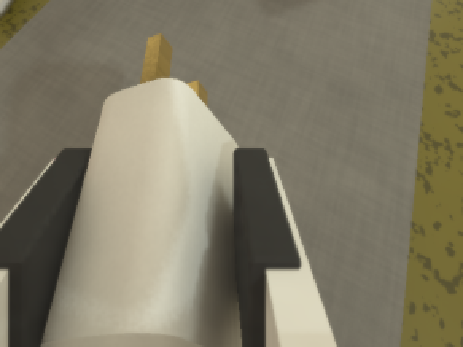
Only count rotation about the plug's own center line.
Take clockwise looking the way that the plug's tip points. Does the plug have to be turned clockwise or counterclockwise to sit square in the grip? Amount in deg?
25° clockwise
